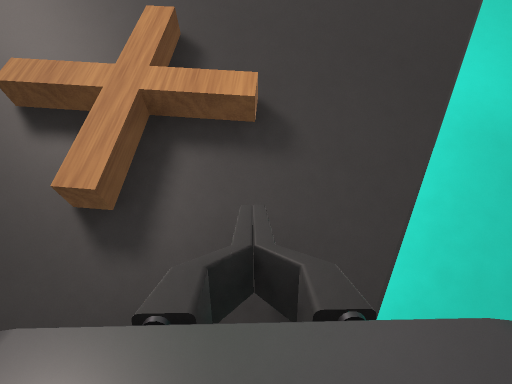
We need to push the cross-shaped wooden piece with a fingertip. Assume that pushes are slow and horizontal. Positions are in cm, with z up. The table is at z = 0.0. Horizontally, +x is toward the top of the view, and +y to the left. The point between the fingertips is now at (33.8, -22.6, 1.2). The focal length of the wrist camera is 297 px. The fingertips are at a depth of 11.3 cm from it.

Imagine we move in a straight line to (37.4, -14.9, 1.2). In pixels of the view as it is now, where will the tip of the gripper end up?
(81, 151)

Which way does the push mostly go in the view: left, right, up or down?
left

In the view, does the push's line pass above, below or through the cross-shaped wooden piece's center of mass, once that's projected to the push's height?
Below it

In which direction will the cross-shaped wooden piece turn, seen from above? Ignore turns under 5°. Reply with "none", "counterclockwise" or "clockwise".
clockwise
